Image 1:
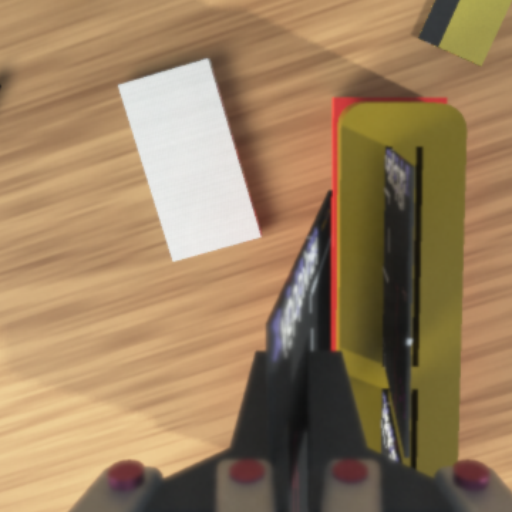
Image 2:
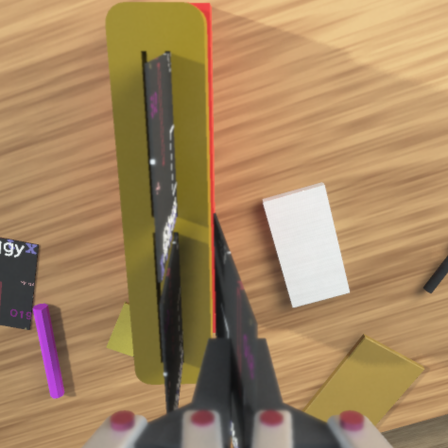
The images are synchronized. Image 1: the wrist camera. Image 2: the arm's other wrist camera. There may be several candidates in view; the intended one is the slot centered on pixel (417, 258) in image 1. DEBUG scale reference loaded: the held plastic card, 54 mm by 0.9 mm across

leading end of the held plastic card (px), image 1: (330, 300)
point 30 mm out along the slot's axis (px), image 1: (434, 287)
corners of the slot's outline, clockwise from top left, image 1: (415, 148), (423, 148), (418, 364), (411, 364)
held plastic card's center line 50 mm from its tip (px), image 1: (304, 394)
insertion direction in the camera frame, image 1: [0.03, -0.13, 0.99]
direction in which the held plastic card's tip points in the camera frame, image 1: [0.13, -0.21, 0.97]
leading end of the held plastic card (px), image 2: (215, 286)
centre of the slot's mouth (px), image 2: (159, 300)
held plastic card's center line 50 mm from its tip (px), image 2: (233, 356)
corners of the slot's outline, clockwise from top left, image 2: (152, 234), (157, 233), (165, 361), (160, 361)
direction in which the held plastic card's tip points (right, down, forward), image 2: [-0.13, -0.29, 0.95]
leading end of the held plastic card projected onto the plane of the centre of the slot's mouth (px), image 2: (215, 278)
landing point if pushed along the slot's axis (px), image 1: (330, 294)
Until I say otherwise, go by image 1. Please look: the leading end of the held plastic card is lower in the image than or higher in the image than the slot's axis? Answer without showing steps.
lower
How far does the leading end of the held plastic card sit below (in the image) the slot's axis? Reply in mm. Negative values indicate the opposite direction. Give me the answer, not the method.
9.0
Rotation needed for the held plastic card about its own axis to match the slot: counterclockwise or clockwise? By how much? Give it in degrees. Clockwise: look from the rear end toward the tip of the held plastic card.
0 degrees
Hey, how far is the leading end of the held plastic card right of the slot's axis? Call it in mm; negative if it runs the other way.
-21.2
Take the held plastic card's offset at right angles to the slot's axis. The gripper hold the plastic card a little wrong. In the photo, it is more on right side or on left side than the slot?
Left side
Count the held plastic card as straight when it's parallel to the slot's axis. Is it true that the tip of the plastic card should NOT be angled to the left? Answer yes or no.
no
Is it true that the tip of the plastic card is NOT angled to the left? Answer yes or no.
yes
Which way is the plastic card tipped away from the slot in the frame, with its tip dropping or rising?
rising
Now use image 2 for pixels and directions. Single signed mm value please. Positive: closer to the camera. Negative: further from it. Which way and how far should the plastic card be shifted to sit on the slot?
-11.9
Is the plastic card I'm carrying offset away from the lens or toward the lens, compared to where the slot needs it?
It's offset toward the lens.
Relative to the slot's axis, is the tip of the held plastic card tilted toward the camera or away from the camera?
away
